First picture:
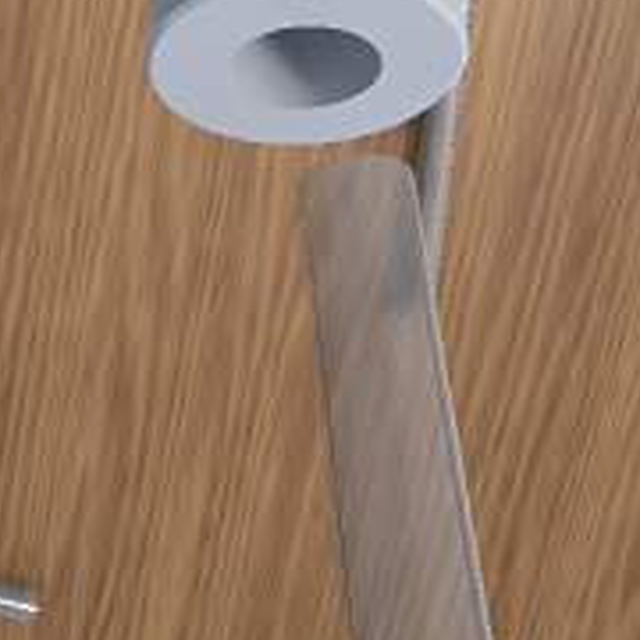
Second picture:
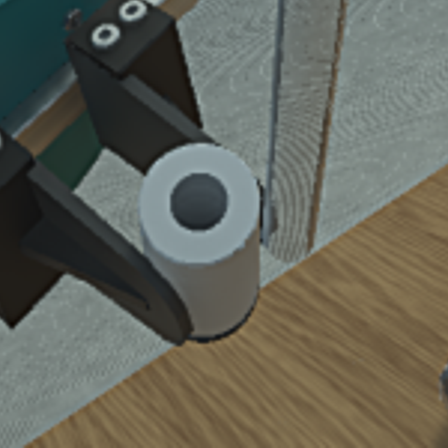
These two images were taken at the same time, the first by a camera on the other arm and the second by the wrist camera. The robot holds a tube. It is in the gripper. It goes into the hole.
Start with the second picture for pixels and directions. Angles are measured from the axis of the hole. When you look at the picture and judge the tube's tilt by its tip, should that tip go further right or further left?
The tip should go further right.
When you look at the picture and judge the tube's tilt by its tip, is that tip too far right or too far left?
The tip is too far left.
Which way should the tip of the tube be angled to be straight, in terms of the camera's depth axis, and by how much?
Away from the camera, 2°
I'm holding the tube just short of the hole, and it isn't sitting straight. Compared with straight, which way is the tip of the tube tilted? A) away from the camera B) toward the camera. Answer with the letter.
B
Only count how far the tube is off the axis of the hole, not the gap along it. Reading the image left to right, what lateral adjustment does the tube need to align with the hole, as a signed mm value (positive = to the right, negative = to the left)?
-15.2 mm
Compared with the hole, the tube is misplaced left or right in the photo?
Right
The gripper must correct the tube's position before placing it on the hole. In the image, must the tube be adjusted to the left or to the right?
To the left
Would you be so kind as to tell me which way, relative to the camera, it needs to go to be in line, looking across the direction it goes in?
Away from the camera
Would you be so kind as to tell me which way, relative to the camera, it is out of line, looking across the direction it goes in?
Toward the camera
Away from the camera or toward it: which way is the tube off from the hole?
toward
